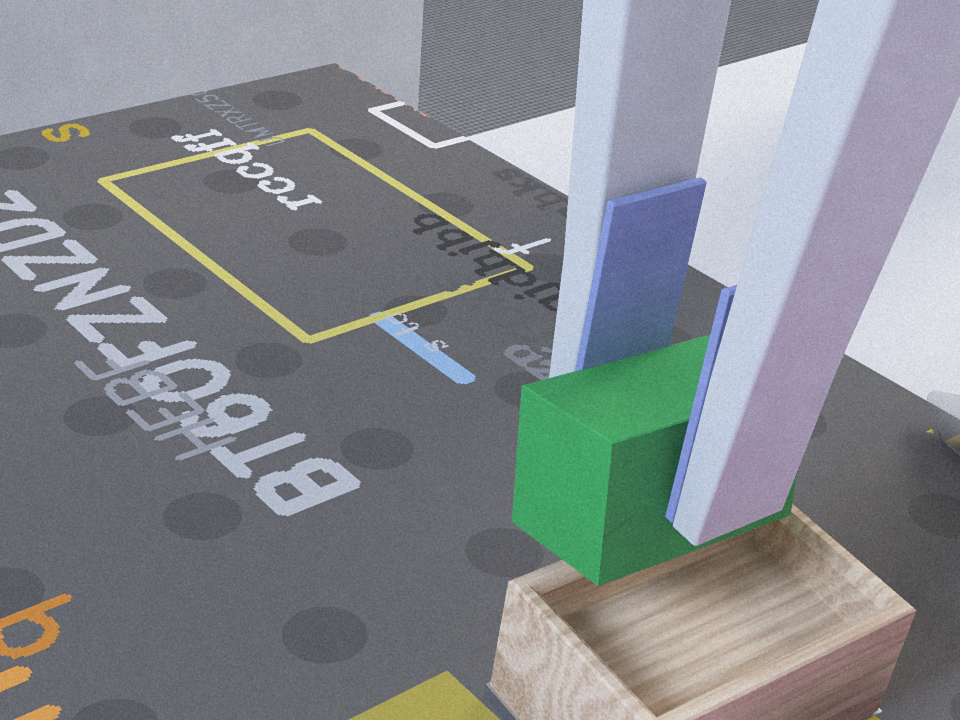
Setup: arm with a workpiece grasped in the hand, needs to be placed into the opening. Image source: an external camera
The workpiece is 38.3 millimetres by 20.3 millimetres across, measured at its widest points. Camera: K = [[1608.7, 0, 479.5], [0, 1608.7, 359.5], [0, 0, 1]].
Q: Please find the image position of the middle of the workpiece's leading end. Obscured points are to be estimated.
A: (652, 519)
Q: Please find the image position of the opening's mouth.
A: (715, 594)
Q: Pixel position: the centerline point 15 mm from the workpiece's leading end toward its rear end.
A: (662, 432)
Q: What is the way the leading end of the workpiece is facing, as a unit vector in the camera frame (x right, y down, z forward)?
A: [-0.05, 0.90, 0.42]
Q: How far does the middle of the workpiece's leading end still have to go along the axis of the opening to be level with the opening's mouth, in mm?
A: 5.7 mm
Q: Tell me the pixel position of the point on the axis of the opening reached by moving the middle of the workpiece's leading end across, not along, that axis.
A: (723, 566)
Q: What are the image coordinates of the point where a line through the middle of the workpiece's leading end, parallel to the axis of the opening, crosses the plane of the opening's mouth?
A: (646, 547)
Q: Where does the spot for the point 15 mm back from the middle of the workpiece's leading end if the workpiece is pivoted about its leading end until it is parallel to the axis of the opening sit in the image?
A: (671, 442)
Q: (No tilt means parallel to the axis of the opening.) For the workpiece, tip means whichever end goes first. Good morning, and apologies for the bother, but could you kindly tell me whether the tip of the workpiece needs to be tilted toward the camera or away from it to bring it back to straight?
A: Away
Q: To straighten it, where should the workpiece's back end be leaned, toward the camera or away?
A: It should be leaned toward the camera.
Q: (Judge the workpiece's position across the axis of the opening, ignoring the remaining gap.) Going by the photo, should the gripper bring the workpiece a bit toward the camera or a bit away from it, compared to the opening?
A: A bit toward the camera, 6.0 mm.
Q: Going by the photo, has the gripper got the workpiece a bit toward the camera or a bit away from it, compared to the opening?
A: A bit away from the camera, 6.0 mm.
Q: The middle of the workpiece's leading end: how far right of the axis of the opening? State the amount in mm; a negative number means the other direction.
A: -11.8
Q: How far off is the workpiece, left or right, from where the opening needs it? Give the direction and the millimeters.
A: 11.8 mm left
